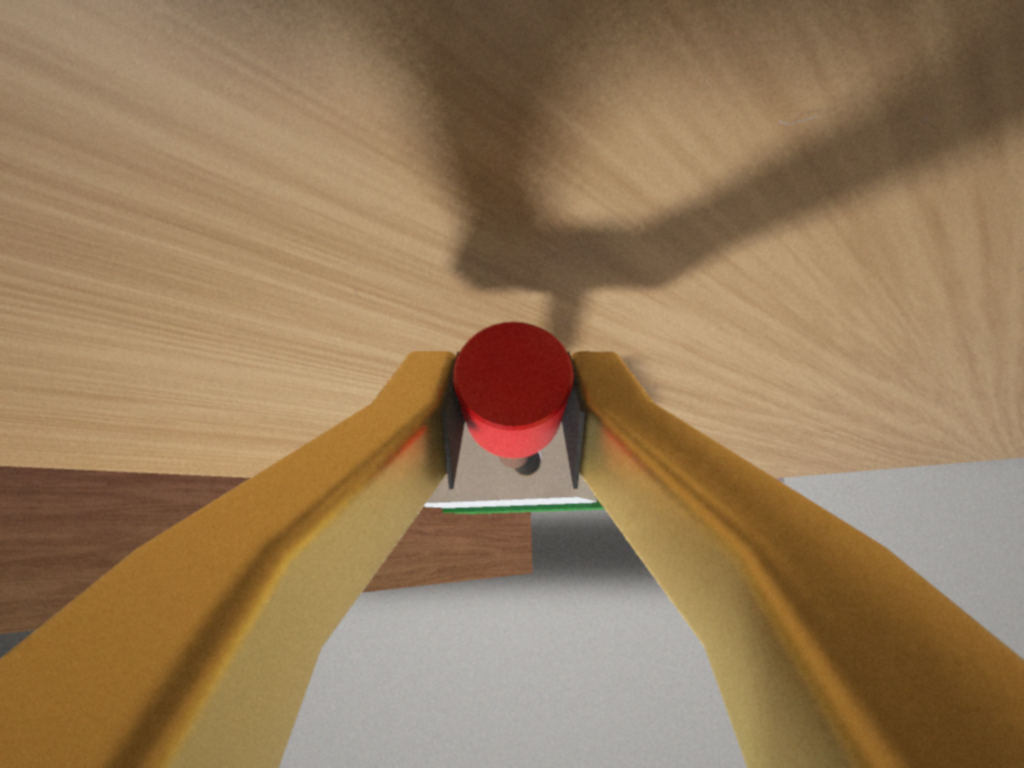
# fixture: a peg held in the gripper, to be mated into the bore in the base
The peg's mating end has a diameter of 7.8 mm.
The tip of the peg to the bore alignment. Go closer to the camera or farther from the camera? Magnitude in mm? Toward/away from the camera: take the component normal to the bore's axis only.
Farther, 0.3 mm

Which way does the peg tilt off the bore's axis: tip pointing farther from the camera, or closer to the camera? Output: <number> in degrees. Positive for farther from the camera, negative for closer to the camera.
+17

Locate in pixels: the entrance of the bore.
[526, 460]

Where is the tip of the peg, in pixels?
[513, 453]

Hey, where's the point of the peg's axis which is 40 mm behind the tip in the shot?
[513, 393]

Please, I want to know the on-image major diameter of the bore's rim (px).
29 px

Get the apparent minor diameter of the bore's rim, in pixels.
27 px

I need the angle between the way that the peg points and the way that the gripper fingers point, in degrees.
52 degrees

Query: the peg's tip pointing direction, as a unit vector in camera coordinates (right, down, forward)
[-0.01, 0.37, 0.93]

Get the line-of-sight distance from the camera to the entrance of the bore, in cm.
12.1 cm

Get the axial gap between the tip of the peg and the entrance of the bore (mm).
11.3 mm

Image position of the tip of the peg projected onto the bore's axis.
[511, 454]

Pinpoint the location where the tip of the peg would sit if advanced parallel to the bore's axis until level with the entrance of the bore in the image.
[528, 459]
